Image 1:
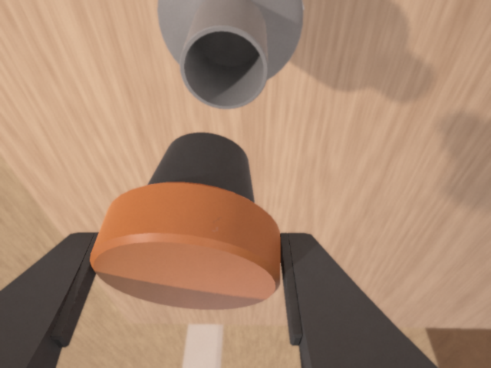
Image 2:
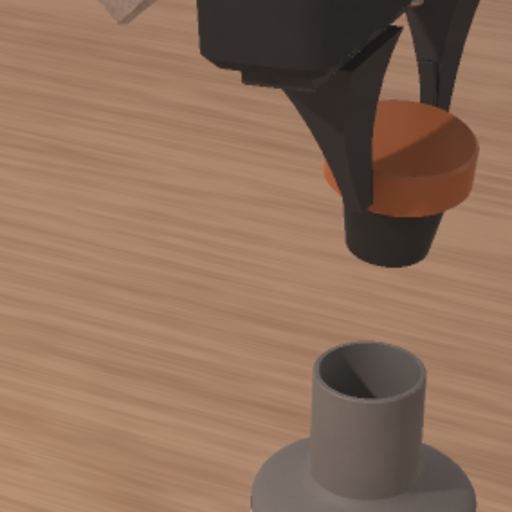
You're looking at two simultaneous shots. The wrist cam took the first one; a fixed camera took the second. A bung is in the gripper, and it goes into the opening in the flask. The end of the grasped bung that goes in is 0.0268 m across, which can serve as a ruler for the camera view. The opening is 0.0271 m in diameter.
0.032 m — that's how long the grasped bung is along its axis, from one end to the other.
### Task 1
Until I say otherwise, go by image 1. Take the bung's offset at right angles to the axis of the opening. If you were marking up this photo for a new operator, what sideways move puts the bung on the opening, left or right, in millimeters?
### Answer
Right, 1.0 mm

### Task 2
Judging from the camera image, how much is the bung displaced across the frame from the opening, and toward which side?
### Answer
1.0 mm toward the left

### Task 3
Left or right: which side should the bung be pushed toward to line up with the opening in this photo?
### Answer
right

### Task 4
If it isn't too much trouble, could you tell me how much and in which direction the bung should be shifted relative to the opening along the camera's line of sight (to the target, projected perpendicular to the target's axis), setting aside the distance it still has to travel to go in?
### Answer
3.9 mm toward the camera

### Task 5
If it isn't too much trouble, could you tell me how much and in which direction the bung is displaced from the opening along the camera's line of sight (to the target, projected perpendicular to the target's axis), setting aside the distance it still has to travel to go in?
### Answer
3.9 mm away from the camera

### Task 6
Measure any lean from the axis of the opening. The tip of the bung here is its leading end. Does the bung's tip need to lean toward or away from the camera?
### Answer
It needs to lean away from the camera.
